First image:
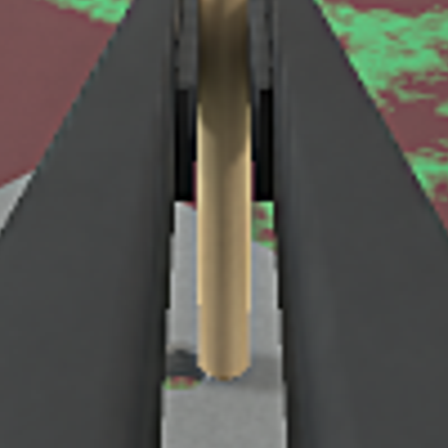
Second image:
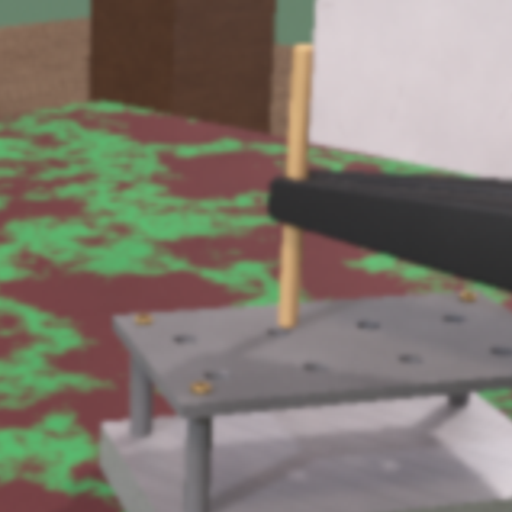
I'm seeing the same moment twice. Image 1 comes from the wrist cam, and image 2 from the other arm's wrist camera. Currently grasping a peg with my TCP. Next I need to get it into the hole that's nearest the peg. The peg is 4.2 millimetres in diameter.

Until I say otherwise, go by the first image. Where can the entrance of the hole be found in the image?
(179, 365)
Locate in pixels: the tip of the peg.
(223, 367)
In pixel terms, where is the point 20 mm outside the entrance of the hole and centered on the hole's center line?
(178, 139)
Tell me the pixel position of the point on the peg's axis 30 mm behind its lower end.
(223, 22)
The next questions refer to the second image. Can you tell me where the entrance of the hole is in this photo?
(278, 331)
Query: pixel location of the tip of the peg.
(287, 326)
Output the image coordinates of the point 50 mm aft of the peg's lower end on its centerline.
(301, 95)
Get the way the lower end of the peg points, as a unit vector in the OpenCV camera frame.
[-0.02, 0.96, 0.30]
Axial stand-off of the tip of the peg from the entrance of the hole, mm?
0.2 mm
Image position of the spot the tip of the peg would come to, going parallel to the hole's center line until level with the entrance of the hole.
(287, 327)
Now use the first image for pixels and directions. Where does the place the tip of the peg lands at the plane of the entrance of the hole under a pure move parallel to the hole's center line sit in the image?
(223, 368)
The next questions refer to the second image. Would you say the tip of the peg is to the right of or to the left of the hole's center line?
right
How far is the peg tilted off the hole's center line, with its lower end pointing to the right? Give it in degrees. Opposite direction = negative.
0
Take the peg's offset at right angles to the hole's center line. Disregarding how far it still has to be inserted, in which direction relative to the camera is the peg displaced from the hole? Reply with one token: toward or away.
away
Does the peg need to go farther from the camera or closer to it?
Closer to the camera, by 3.2 mm.
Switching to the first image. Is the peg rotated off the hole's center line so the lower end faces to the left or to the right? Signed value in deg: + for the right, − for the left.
0
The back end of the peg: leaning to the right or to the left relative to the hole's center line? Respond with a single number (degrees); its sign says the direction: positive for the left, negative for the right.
0
